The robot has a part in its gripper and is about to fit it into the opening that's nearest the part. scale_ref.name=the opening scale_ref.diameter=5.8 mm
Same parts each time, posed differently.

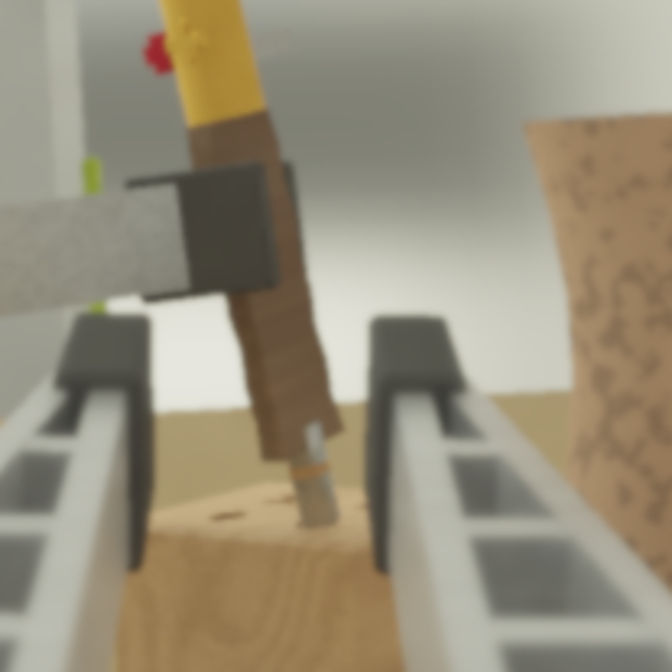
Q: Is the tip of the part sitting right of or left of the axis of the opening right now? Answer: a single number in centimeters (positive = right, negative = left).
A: 0.1
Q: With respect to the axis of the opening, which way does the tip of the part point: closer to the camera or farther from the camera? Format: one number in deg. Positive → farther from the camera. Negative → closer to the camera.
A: 4
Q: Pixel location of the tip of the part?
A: x=321, y=522
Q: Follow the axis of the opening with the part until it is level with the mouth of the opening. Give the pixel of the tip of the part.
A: x=321, y=527
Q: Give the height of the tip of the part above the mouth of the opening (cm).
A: 0.1

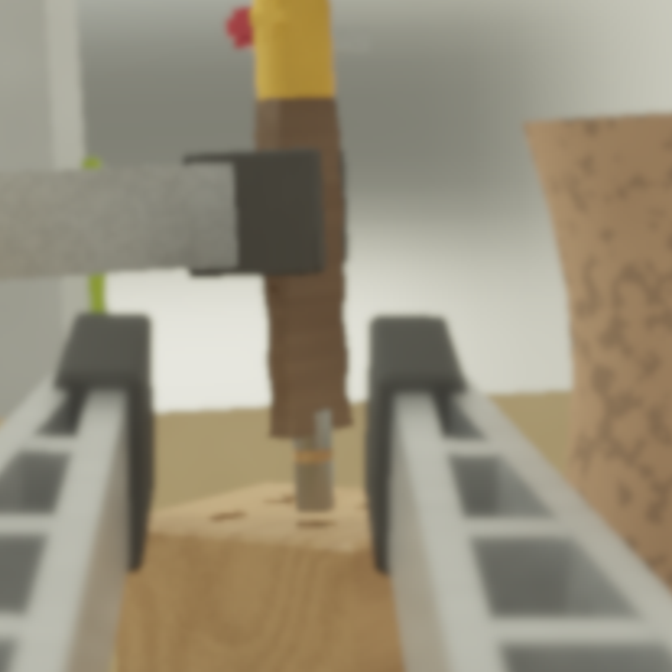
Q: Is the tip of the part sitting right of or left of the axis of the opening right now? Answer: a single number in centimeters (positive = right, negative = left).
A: 0.0
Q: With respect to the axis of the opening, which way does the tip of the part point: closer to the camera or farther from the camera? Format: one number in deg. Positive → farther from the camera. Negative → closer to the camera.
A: 0
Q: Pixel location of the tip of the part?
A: x=315, y=509
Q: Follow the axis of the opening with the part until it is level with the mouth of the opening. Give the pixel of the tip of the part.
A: x=316, y=523
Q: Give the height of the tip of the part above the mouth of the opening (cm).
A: 0.2

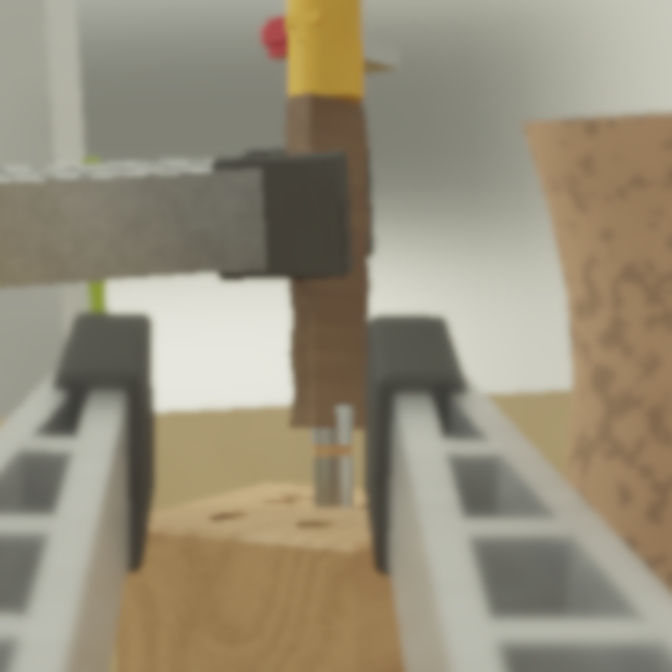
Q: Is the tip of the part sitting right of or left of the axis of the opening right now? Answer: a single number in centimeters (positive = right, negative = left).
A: 0.2
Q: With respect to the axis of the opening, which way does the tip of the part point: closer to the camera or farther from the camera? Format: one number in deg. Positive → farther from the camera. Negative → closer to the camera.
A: -9
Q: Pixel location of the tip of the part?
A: x=333, y=507
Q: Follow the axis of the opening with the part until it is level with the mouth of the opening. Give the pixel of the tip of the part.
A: x=334, y=525
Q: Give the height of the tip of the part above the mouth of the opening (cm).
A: 0.2

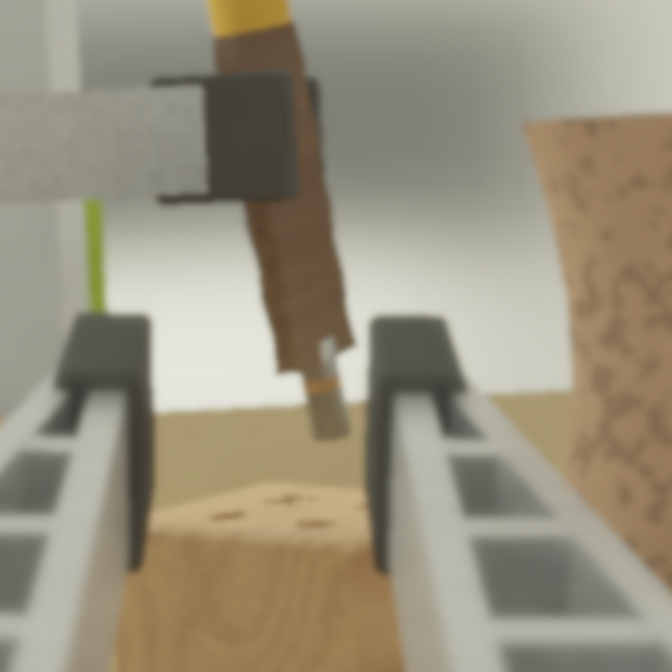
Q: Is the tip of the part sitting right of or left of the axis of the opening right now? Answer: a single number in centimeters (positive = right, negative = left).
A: 0.3
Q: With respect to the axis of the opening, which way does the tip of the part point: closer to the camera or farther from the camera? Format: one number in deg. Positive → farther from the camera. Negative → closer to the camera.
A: 7
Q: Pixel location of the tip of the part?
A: x=332, y=436
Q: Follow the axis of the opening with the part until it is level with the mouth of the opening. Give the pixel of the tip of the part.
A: x=336, y=522
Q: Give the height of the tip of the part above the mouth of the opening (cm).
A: 1.2

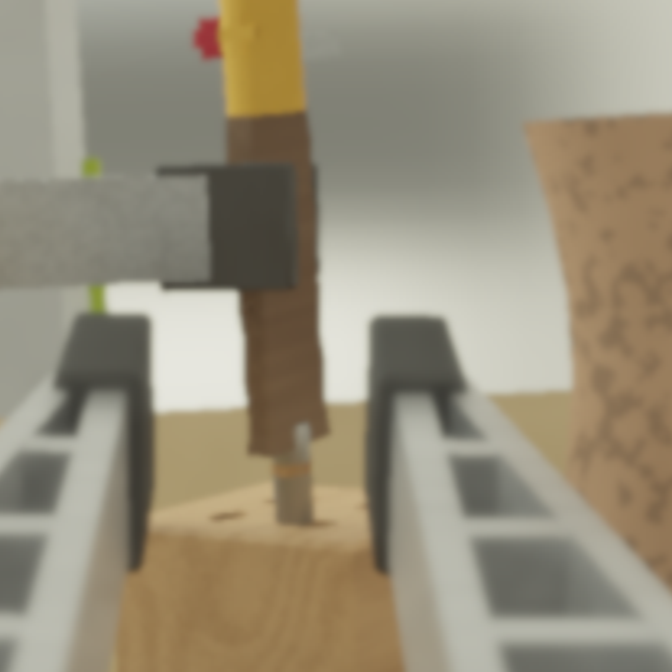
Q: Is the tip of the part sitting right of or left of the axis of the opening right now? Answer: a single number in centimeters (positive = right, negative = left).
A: -0.3
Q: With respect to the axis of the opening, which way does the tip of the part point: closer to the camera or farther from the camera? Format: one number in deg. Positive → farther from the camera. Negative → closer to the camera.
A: 5
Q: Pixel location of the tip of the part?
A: x=295, y=520
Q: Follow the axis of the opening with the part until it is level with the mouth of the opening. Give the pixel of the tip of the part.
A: x=295, y=523
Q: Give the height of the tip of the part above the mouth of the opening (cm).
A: 0.0
